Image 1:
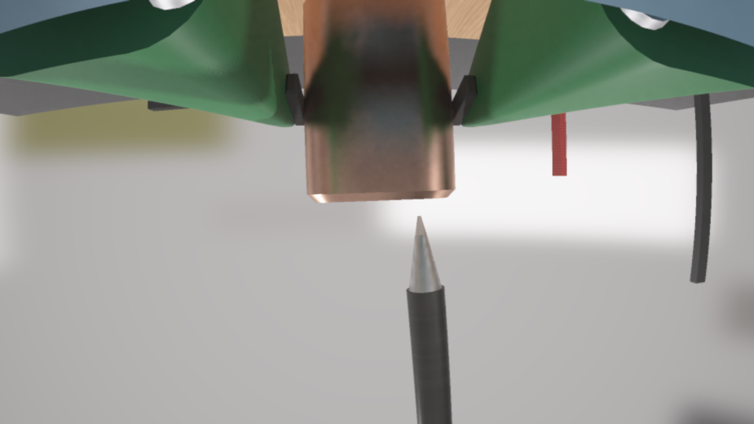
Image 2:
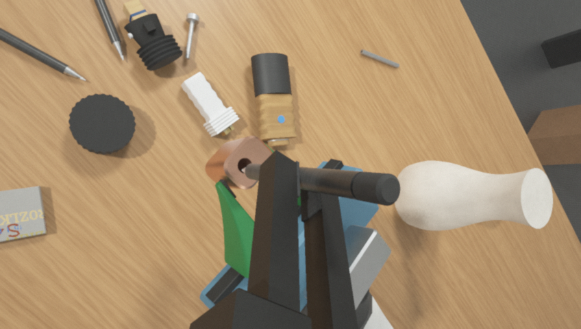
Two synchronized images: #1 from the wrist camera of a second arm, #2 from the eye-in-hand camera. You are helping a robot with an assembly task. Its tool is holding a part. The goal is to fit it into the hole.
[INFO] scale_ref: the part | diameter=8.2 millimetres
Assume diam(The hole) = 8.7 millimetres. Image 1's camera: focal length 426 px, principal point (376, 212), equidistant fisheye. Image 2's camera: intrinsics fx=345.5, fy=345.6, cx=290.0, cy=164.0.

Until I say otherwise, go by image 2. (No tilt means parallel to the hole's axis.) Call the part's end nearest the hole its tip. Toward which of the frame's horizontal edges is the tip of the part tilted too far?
Toward the top edge

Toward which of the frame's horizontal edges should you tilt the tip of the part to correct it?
Toward the bottom edge

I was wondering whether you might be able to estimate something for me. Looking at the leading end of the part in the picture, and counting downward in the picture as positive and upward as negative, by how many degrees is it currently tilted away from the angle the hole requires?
-3°

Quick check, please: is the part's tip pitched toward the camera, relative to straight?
No

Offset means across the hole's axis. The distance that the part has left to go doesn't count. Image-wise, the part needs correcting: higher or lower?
Higher

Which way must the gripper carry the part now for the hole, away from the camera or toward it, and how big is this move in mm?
Away from the camera, 3.1 mm.
